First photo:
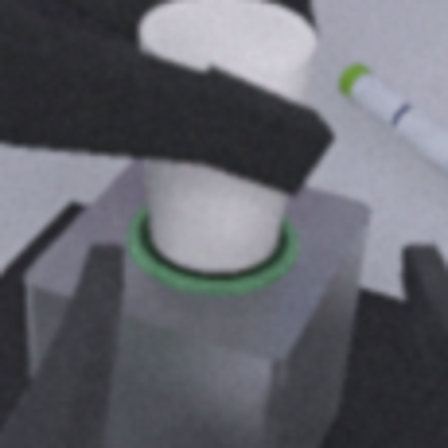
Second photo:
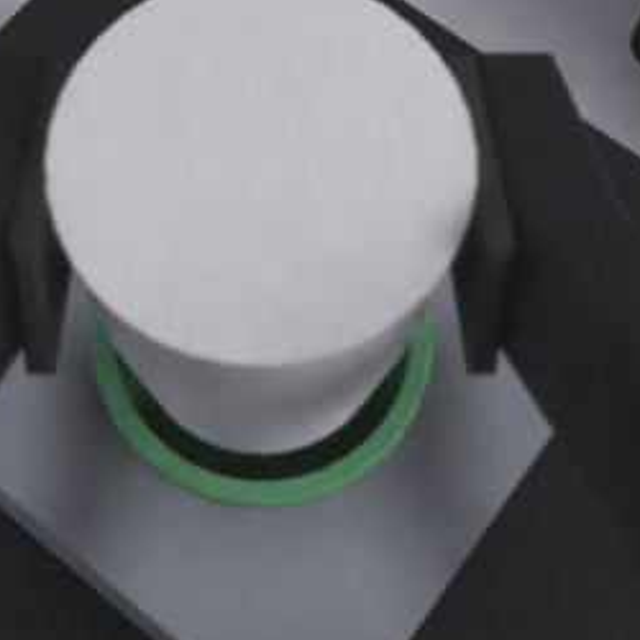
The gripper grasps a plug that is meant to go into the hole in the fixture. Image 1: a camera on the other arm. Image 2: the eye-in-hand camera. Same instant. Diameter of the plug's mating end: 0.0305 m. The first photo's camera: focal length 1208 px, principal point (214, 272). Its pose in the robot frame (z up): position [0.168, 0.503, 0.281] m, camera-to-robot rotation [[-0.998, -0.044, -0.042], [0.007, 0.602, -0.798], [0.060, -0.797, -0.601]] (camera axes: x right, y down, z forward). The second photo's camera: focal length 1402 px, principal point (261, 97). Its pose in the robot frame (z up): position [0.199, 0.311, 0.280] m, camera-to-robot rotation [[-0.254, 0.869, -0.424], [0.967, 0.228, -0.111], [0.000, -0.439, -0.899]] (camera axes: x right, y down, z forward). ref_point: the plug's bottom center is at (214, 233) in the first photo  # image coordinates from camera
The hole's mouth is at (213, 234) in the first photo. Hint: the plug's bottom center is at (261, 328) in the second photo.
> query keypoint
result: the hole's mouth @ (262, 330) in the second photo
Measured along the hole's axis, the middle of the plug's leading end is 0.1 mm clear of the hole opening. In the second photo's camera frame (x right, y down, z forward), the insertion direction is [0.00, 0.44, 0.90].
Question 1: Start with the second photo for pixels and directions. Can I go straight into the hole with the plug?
Yes. It's lined up and straight, so push it straight in.
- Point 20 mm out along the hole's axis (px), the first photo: (219, 151)
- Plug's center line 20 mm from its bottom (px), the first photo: (220, 150)
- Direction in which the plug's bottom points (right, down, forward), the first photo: [-0.06, 0.80, 0.60]
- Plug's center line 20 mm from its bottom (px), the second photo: (261, 264)
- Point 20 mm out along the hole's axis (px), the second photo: (262, 266)
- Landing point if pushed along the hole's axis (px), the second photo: (261, 328)
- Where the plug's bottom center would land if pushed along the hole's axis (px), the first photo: (214, 234)
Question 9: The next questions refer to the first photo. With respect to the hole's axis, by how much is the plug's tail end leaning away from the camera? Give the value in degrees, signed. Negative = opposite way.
0
